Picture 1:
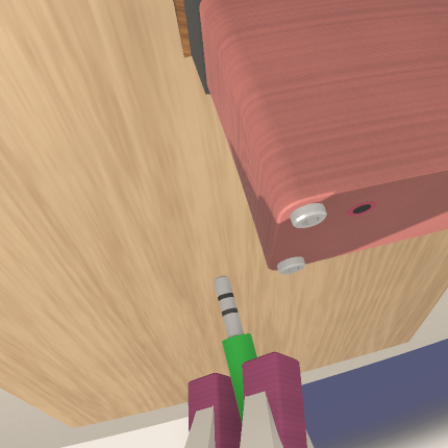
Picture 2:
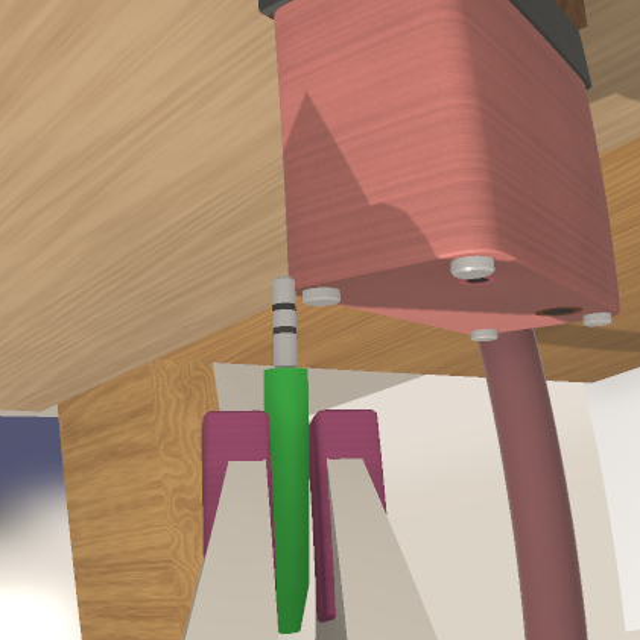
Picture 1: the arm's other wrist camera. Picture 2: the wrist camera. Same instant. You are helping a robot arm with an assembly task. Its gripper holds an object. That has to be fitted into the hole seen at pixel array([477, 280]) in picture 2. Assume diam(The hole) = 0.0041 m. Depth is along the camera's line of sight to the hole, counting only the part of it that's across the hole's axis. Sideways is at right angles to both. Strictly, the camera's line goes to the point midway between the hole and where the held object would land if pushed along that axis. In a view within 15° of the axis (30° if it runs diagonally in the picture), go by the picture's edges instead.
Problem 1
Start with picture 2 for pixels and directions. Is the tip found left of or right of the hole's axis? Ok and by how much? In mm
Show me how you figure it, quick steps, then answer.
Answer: Tip at (283, 277), hole at (477, 280)
Gap along the axis ≈ 1.4 mm
Pushed straight in, it lands at (282, 268)
Its miss has a component of 193.8 px left
Scale that way ≈ 6.24 px/mm
Offset = 193.8 / 6.24 = 31.1 mm
Answer: Left, 31.1 mm

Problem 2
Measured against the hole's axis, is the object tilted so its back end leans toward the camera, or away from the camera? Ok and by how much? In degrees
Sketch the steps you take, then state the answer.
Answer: If it were straight, the object would be seen about 77° from end-on
It's seen about 77° from end-on
Its back end leans 77 - 77 = 0°
Answer: 0°

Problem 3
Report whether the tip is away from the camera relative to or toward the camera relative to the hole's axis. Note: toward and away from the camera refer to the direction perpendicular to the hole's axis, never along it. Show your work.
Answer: Picture 2: tip at (283, 277), hole at (477, 280)
Picture 1: tip at (220, 277), hole at (361, 208)
Let g be the gap along the axis, d the offset away from picture 2's camera, and s the offset to the right in picture 2
s ≈ -31.1 mm
In picture 2 it looks -2.7 mm out along the axis: 0.98 g + 0.21 d + 0.03 s = -2.7
In picture 1 it looks -34.3 mm across the axis (right is positive): 0.59 d + 0.81 s = -34.3
Solving: g = 1.5 mm, d = -15.4 mm
Answer: Toward
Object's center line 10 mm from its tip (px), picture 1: (231, 320)
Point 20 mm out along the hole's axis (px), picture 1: (395, 305)
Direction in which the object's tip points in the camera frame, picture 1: [-0.22, -0.95, 0.24]
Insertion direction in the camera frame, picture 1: [-0.22, -0.95, 0.24]
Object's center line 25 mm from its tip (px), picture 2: (286, 444)
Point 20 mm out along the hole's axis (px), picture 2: (484, 400)
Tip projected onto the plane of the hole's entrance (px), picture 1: (218, 271)

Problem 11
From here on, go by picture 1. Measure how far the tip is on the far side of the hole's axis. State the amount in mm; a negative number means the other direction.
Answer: 11.4

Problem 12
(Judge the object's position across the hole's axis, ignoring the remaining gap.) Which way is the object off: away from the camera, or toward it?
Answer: away

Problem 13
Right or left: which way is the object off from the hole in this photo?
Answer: It's off to the left.

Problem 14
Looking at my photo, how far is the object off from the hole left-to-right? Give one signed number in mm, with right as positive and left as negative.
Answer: -32.8 mm
